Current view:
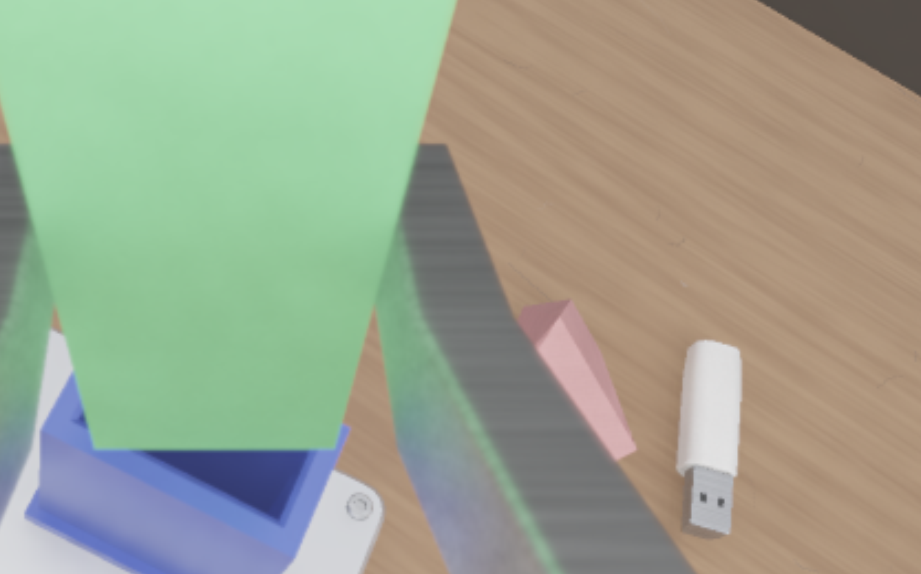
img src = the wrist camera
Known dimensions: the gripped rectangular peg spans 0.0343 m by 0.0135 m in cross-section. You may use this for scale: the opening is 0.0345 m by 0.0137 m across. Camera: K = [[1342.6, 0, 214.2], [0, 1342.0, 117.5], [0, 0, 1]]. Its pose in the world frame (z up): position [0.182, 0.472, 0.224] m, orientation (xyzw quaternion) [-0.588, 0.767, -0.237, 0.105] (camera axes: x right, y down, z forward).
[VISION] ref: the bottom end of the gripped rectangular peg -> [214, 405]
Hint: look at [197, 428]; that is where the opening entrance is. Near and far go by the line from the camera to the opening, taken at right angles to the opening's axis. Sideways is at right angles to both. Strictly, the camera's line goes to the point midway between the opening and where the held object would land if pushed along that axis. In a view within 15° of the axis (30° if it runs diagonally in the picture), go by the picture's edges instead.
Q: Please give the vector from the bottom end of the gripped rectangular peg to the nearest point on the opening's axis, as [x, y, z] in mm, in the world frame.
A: [1.0, 0.7, 0.0]

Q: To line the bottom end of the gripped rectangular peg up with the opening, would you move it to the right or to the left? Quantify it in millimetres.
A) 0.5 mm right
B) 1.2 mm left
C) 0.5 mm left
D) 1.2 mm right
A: B

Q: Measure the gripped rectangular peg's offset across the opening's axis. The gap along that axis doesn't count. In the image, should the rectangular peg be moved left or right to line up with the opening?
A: Left

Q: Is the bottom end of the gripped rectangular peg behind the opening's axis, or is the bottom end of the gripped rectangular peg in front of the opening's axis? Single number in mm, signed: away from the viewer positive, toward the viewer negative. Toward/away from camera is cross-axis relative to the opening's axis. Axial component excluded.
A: -0.3

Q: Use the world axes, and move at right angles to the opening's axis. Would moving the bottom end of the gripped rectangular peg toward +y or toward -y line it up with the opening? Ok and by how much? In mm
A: +y, 0.7 mm

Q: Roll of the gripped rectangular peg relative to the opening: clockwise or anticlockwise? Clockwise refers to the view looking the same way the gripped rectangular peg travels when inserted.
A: Anticlockwise

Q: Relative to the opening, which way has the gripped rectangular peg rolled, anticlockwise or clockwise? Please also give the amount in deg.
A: Anticlockwise, 25 degrees

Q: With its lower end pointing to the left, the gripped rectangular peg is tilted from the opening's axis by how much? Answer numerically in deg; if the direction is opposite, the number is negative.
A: -7

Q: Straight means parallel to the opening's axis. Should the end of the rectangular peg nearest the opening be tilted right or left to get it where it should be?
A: left

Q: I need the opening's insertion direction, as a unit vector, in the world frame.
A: [0.00, 0.00, -1.00]

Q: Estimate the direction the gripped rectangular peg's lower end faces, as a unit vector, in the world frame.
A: [-0.05, -0.11, -0.99]
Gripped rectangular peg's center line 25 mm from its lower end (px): [214, 344]
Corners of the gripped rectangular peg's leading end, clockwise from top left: [106, 369], [322, 369], [325, 443], [103, 443]
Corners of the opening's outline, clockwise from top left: [118, 342], [315, 439], [280, 519], [78, 417]
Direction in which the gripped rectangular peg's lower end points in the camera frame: [0.00, 0.50, 0.87]
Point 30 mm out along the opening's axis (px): [221, 365]
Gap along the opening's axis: 14.4 mm
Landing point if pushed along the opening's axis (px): [203, 433]
